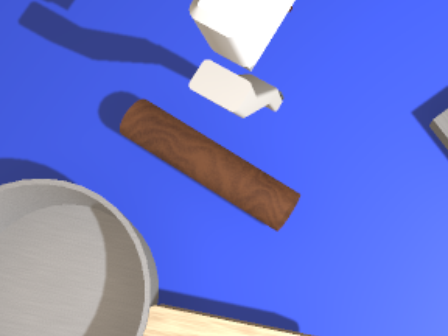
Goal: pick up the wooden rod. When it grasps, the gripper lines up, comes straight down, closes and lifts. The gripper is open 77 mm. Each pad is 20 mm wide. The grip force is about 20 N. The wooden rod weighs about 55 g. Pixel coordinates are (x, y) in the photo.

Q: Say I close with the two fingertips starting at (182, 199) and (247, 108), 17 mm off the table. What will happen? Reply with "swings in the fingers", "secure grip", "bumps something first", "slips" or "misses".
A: secure grip
